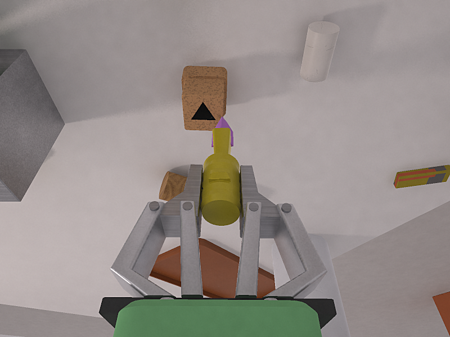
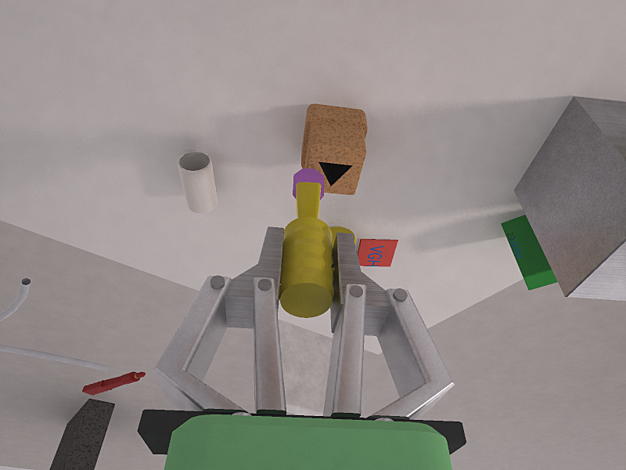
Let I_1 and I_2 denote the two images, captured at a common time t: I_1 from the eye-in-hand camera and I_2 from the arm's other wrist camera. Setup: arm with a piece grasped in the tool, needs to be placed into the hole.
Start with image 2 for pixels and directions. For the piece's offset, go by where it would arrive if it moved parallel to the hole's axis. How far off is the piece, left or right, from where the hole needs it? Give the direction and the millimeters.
12.3 mm left
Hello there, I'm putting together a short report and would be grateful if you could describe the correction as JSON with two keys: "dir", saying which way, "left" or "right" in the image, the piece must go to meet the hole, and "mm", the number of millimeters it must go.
{"dir": "right", "mm": 12.3}
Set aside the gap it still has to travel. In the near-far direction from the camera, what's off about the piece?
It's too near the camera.
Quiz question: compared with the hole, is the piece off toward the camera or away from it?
Toward it
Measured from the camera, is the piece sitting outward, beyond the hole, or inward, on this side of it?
Inward
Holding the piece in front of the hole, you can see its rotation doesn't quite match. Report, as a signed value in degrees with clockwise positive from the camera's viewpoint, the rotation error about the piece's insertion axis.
-5 degrees
